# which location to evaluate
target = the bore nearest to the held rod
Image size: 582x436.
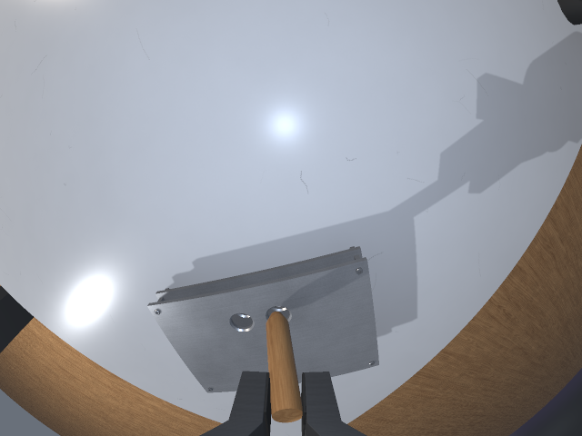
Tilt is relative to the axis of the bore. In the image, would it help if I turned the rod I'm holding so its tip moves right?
Yes

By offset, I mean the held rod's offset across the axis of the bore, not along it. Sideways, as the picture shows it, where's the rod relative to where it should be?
Too far left

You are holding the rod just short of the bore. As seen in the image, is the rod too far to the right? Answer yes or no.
No

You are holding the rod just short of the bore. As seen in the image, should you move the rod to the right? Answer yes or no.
Yes

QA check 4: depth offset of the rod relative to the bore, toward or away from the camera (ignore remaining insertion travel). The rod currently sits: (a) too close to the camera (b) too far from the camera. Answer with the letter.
a

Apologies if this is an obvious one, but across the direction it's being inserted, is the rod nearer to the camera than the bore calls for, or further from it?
nearer

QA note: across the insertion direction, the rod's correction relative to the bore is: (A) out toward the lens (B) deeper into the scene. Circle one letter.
B
